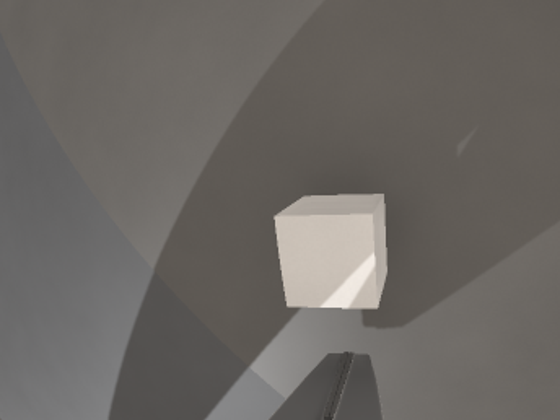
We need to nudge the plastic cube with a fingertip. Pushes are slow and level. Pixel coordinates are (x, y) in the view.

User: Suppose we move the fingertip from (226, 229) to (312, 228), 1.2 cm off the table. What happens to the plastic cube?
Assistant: It slides, and turns clockwise by about 15° (seen from above).
